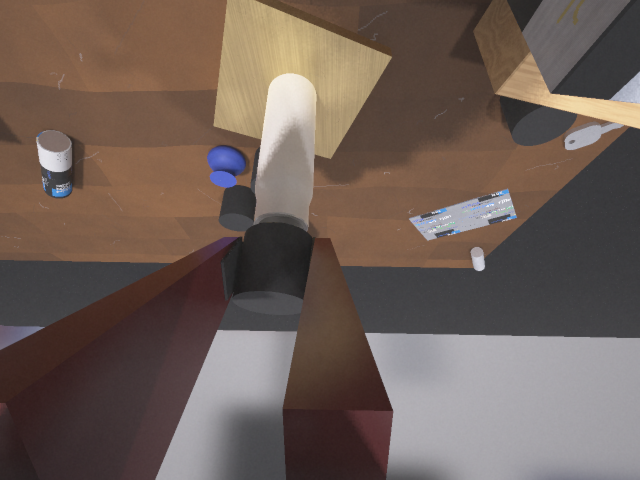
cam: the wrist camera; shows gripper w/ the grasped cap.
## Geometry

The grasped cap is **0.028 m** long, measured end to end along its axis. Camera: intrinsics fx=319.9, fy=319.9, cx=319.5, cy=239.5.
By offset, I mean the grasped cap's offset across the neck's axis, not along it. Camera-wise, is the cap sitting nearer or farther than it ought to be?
nearer

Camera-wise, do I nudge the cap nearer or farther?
farther

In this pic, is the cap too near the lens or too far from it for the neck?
Too near

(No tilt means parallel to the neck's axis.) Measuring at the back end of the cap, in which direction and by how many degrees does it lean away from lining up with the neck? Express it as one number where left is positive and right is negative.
+2°

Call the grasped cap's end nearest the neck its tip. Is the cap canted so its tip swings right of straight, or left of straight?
Right
